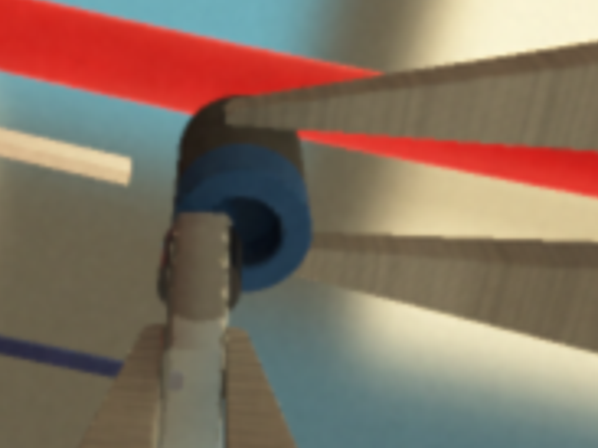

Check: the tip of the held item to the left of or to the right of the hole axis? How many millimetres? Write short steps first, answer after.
Tip at (202, 247), hole at (241, 234)
Gap along the axis ≈ 2.4 mm
Pushed straight in, it lands at (202, 240)
Its miss has a component of 39.4 px to the left
Scale that way ≈ 5.5 px/mm
Offset = 39.4 / 5.5 = 7.2 mm
Final answer: 7.2 mm left
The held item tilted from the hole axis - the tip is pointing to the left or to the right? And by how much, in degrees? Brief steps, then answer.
Tip at (202, 247)
30 mm back along its center line: (195, 349)
If it were straight, that would be at (198, 343)
The difference has a component of 3.2 px to the left
At about 6.39 px/mm, that's 3.2 / 6.39 = 0.5 mm
Its rear end leans asin(0.5 / 30) = 1° that way, so its tip points to the right
Final answer: 1° right
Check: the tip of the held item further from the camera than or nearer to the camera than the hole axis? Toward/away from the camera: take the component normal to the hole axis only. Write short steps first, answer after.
Tip at (202, 247), hole at (241, 234)
Gap along the axis ≈ 2.4 mm
Pushed straight in, it lands at (202, 240)
Its miss has a component of 6.7 px further from the camera
Scale that way ≈ 4.8 px/mm
Offset = 6.7 / 4.8 = 1.4 mm
Final answer: Further
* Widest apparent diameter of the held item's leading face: 76 px
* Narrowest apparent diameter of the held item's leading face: 64 px
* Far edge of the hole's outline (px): (241, 268)
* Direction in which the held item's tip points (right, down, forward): [0.03, -0.57, 0.82]
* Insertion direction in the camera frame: [0.02, -0.53, 0.84]
